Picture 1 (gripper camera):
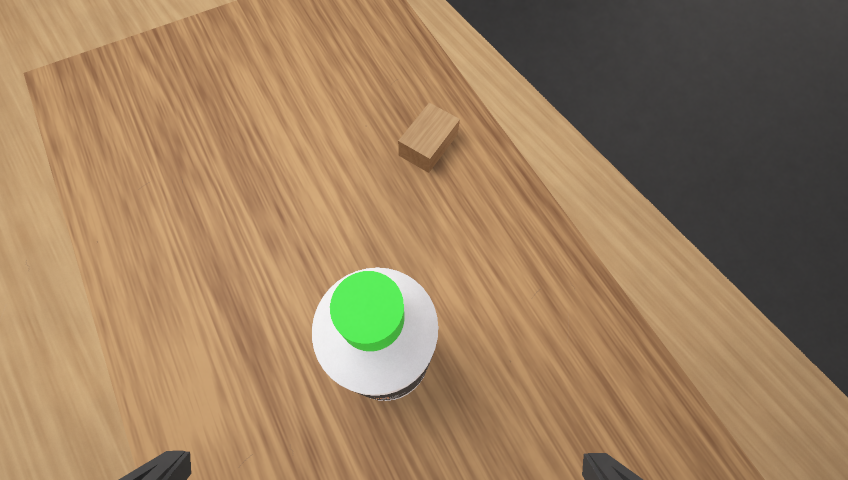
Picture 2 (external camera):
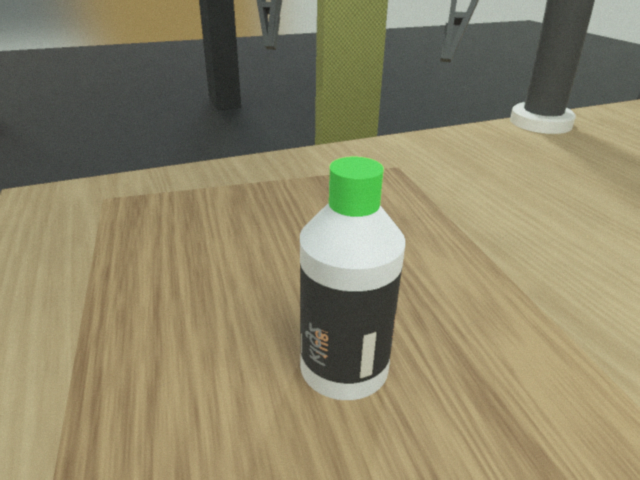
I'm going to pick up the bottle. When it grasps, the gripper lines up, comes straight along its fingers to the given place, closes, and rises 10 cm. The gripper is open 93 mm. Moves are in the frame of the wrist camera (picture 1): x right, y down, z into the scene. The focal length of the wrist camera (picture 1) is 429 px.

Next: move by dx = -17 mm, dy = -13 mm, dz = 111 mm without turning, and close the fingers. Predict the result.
It's held firmly, and lifts cleanly.
